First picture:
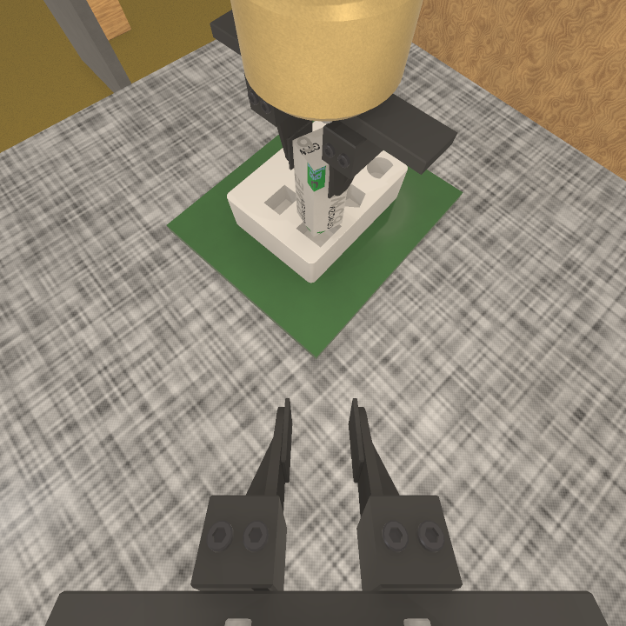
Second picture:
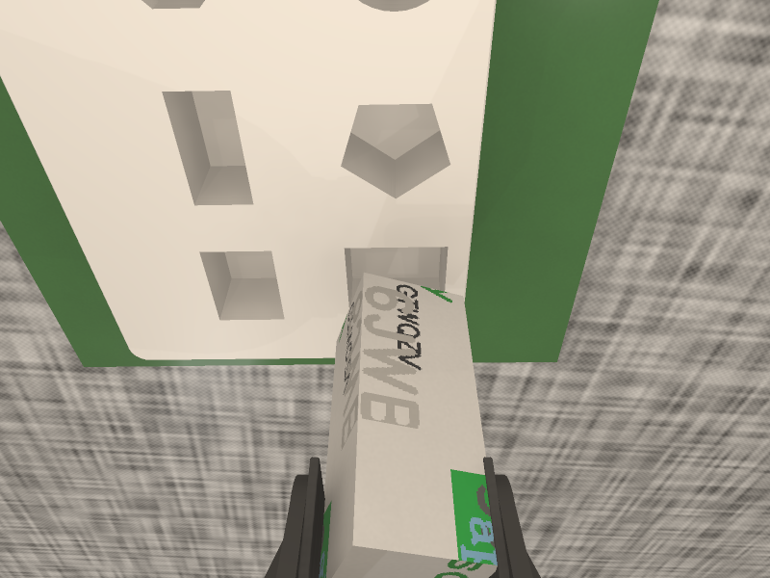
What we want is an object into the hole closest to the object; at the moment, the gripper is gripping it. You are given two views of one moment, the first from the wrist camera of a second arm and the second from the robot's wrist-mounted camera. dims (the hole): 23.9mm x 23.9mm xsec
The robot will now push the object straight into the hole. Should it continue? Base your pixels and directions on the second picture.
No. Turn the object 19 degrees counterclockwise, as seen from its tail end. Then slide it straight in.
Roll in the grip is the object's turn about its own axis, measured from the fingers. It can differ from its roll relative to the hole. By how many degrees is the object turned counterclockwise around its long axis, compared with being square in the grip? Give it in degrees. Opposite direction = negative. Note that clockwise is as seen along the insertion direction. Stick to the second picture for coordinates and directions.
-18
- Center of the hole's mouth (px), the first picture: [318, 227]
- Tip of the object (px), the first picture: [319, 217]
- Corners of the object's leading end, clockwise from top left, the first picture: [297, 212], [325, 199], [342, 223], [313, 237]
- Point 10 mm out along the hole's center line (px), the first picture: [319, 218]
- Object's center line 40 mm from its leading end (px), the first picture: [321, 174]
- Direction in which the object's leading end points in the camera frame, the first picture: [0.00, 0.33, 0.95]
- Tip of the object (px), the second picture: [397, 319]
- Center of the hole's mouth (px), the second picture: [396, 285]
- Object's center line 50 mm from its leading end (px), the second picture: [402, 533]
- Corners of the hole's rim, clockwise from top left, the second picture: [344, 248], [448, 246], [442, 319], [350, 320]
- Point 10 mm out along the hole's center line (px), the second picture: [396, 314]
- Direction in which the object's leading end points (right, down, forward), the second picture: [0.00, -0.68, 0.73]
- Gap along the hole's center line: 11 mm
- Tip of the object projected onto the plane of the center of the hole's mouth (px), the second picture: [396, 285]
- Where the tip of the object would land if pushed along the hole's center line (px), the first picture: [319, 227]
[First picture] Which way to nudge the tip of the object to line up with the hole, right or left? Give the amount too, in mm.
0 mm
